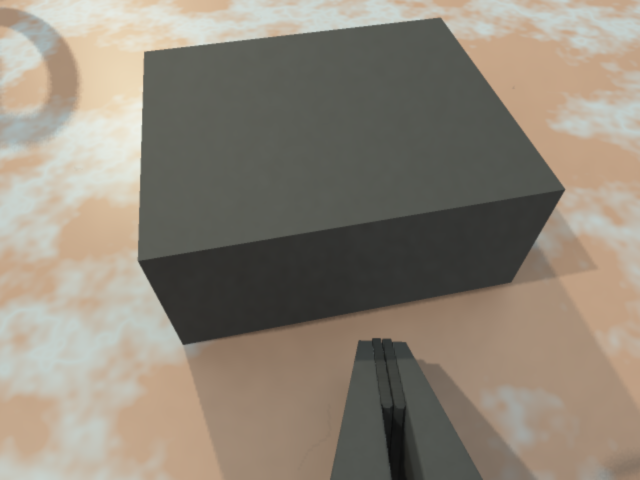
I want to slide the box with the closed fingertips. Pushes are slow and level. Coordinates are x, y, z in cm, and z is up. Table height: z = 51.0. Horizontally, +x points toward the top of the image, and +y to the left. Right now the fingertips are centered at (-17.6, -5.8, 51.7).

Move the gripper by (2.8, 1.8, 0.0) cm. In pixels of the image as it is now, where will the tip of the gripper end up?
(294, 261)

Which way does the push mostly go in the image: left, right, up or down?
up

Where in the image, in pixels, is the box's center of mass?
(324, 165)

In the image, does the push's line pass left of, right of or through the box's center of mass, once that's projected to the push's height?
Left of it

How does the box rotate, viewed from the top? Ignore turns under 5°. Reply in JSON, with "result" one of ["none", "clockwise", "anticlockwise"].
{"result": "clockwise"}
